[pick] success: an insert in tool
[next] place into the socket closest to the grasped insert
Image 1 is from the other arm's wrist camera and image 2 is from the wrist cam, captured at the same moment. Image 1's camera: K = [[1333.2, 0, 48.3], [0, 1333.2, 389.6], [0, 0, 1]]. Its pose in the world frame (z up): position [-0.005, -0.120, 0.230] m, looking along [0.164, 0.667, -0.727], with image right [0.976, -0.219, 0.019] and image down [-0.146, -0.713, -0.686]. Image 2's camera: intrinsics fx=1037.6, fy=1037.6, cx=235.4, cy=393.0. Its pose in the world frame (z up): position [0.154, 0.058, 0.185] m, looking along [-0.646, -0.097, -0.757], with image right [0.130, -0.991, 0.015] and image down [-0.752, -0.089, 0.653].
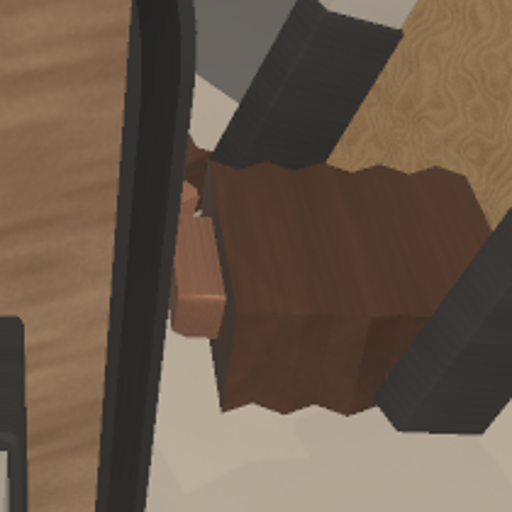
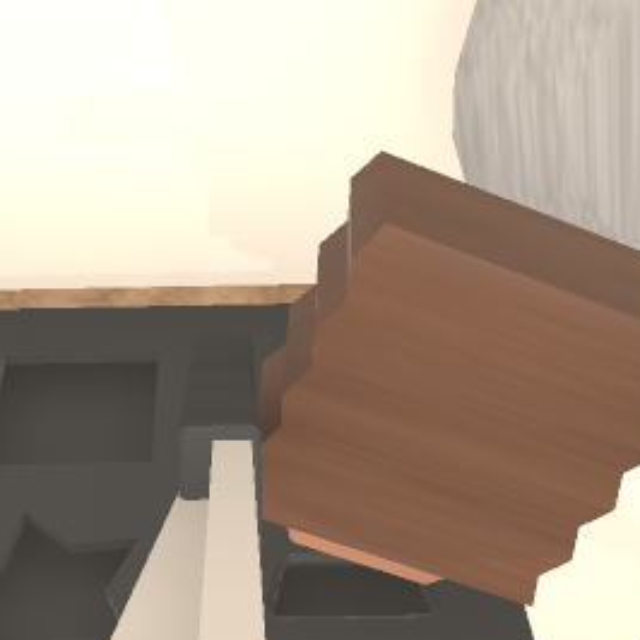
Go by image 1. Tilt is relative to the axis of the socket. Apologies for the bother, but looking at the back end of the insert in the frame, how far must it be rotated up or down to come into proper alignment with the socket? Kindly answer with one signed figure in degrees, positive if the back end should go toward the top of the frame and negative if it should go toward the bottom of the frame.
+15°
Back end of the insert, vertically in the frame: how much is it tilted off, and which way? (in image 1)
15°, down
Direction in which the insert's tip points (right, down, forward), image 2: [-0.34, 0.73, 0.60]
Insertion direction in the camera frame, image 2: [0.01, 0.76, 0.65]
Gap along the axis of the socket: 12.9 mm
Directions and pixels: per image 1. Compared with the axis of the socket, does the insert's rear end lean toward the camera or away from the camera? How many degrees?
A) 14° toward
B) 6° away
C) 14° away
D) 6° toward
A
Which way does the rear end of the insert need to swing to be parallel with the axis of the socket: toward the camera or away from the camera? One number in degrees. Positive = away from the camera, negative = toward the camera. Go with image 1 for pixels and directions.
14
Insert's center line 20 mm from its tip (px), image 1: (298, 282)
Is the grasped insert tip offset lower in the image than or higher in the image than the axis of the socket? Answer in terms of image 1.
Higher
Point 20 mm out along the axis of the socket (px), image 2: (359, 488)
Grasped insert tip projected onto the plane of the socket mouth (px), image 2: (353, 599)
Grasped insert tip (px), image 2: (359, 540)
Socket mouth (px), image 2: (350, 583)
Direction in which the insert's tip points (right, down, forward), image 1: [-1.00, -0.02, -0.03]
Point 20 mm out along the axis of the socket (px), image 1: (209, 281)
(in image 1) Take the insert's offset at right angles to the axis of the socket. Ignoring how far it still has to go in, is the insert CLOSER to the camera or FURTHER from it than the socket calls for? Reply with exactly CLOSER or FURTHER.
CLOSER
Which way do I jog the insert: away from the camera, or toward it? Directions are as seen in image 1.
away
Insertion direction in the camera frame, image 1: [-0.93, 0.25, -0.26]
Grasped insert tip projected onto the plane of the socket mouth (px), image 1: (93, 298)
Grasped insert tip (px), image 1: (170, 279)
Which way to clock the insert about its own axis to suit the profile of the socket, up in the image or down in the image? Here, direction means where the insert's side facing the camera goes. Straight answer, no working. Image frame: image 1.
Down
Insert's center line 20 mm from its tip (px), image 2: (426, 436)
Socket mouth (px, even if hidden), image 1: (91, 311)
